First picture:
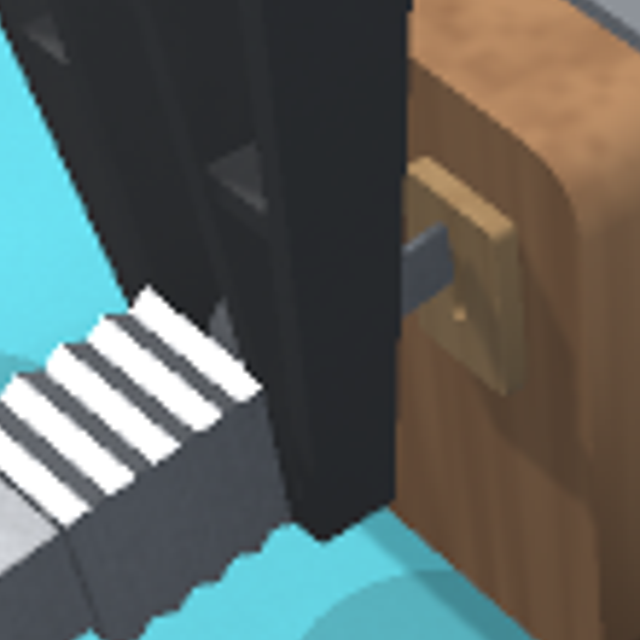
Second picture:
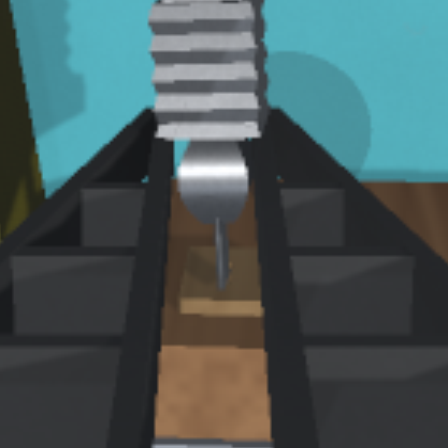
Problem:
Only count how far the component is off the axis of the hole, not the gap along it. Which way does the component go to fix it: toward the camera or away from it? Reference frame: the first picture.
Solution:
Away from the camera, 2 mm.
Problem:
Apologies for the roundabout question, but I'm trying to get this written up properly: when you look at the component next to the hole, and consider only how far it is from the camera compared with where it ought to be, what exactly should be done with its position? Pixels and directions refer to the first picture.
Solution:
Move it farther from the camera
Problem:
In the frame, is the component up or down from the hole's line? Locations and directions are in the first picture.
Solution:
It's up from the line in the frame.
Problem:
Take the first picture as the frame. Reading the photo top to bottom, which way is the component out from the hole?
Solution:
Toward the top
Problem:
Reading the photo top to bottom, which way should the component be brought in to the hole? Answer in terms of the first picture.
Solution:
Toward the bottom
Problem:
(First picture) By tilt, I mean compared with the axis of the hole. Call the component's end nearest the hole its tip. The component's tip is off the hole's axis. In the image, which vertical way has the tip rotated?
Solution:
Up
